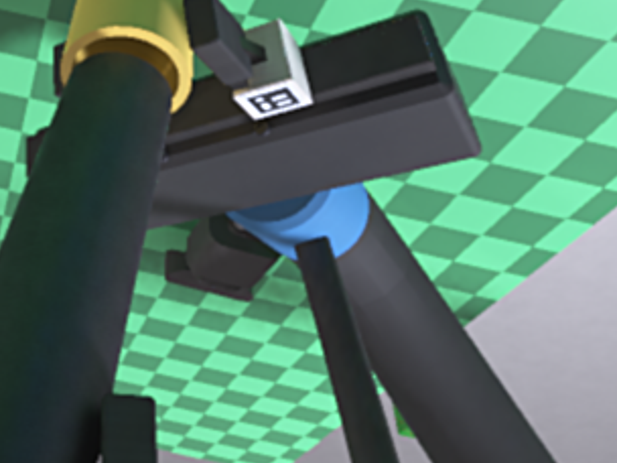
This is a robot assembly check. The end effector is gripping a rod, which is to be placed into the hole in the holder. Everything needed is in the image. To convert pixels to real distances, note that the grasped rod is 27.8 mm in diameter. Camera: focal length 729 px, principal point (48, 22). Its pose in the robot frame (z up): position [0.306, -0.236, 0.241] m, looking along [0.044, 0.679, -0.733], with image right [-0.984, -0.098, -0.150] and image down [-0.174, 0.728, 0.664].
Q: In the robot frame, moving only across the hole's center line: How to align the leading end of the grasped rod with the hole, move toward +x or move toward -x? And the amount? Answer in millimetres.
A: -x, 1 mm
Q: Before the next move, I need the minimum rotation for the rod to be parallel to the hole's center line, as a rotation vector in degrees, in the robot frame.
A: [-3, -6, 0]
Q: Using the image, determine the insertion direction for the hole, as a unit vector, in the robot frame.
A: [-0.04, 0.05, -1.00]
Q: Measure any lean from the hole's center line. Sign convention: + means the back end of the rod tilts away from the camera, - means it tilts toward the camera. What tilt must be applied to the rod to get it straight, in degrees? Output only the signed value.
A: +4
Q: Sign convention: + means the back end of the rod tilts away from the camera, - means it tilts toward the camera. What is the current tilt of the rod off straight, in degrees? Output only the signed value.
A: -4
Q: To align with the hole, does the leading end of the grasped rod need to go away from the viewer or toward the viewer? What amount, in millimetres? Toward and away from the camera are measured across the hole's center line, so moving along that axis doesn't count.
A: Toward, 2 mm
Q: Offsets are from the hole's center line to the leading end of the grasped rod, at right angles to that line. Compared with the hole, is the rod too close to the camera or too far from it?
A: Too far
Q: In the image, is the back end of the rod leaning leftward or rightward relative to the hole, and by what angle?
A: Leftward, 5°
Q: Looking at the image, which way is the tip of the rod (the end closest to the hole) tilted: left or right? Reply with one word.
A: right
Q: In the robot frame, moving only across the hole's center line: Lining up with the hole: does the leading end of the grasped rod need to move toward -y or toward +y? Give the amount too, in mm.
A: -y, 3 mm
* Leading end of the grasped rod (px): (118, 95)
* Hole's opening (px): (124, 77)
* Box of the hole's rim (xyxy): [71, 35, 179, 116]
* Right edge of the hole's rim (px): (179, 86)
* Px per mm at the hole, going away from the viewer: 2.8
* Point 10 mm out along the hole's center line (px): (120, 104)
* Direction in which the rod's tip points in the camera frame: [0.27, -0.55, 0.79]
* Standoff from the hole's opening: 4 mm
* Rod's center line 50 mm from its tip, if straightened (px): (93, 265)
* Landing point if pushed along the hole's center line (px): (120, 84)
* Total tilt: 7 deg
